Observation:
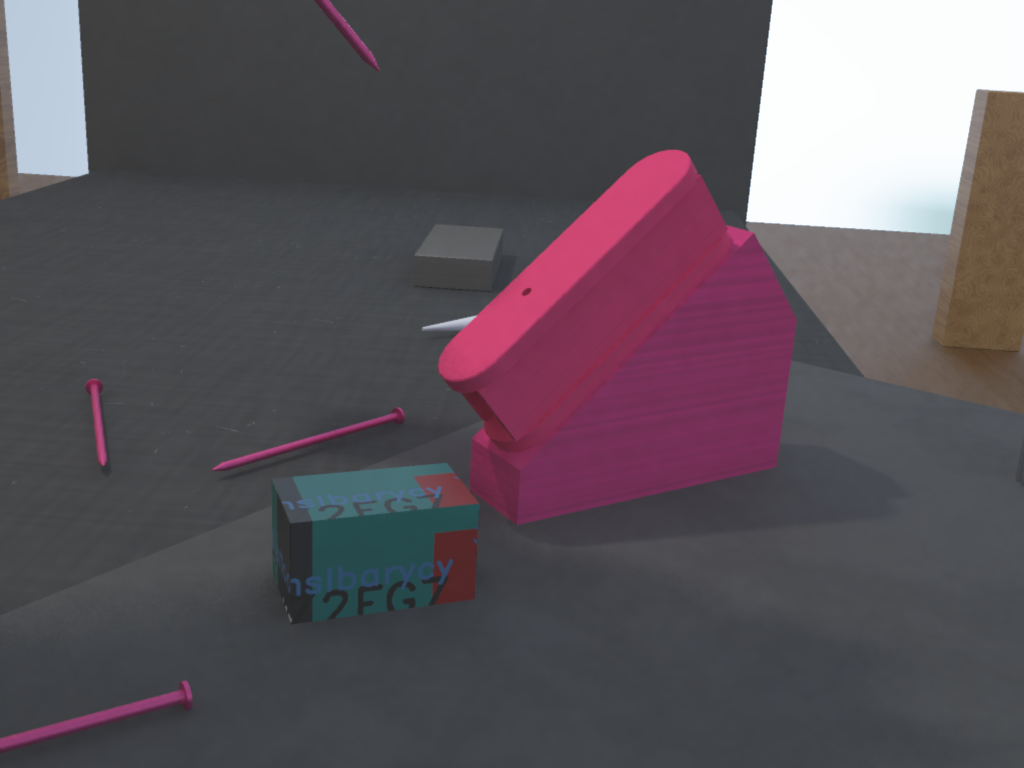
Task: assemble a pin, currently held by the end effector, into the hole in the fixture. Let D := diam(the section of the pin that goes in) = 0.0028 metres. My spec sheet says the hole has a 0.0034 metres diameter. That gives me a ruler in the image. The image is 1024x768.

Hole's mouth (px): [526, 291]
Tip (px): [379, 71]
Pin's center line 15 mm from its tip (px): [340, 23]
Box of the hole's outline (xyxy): [521, 287, 531, 295]
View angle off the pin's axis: 77°
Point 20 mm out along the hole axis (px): [493, 242]
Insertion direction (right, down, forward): [0.48, 0.67, 0.57]
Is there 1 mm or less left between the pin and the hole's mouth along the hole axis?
No
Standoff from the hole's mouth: 79.2 mm
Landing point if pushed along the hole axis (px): [526, 290]
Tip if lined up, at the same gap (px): [378, 72]
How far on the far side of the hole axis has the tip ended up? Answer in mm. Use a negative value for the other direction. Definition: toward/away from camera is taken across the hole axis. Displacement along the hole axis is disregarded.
0.6
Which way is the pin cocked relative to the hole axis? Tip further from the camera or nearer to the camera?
Nearer
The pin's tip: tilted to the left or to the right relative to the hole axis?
Right
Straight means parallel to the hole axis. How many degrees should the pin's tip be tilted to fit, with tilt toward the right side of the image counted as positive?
-5°
